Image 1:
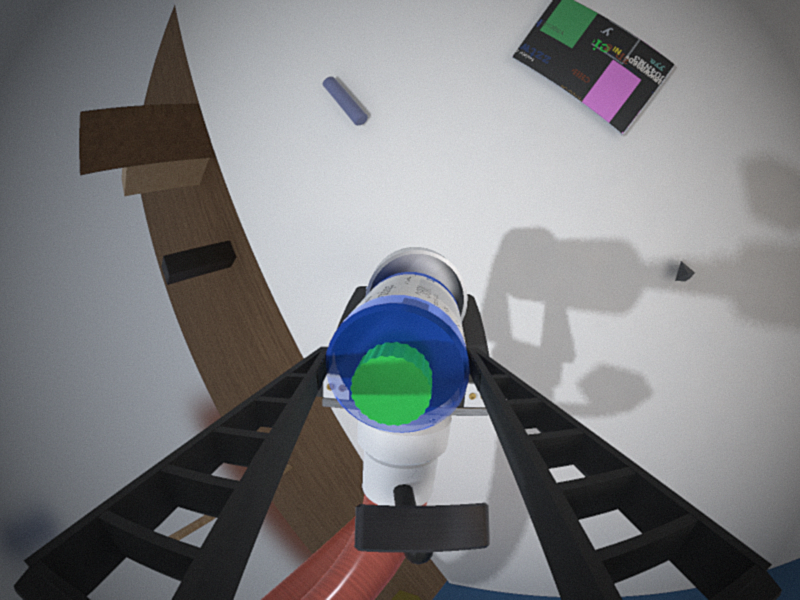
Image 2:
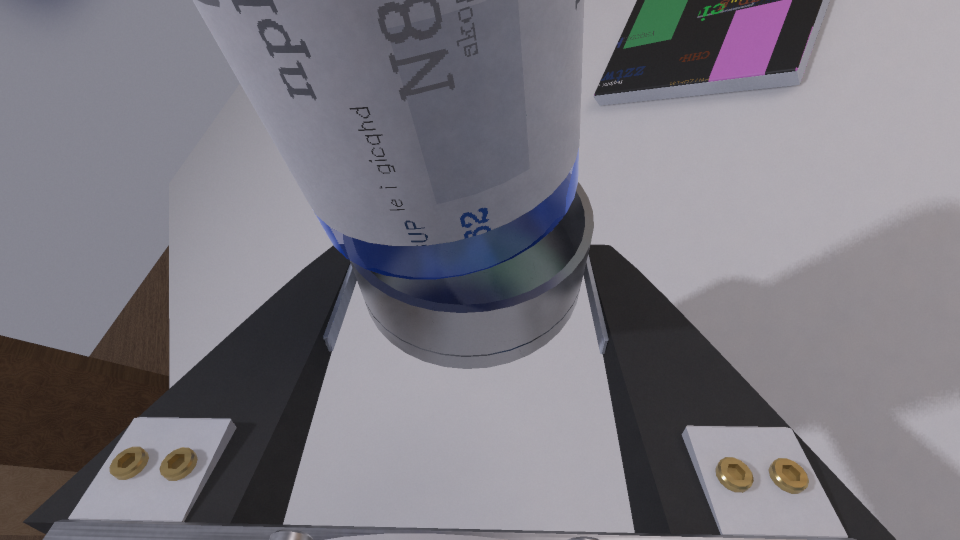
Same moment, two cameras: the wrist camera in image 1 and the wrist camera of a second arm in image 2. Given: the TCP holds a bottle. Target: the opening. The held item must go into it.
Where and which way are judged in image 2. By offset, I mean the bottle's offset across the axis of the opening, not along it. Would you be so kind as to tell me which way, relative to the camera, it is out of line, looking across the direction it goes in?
Toward the camera
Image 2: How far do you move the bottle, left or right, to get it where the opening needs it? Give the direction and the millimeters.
3.9 mm right
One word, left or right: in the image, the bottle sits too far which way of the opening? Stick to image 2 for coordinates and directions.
left
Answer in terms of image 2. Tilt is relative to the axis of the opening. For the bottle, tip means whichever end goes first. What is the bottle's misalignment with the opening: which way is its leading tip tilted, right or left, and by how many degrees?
Right, 7 degrees
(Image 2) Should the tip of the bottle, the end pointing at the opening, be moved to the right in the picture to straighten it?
No
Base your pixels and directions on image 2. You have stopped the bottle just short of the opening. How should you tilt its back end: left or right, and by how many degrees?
Right, 7°
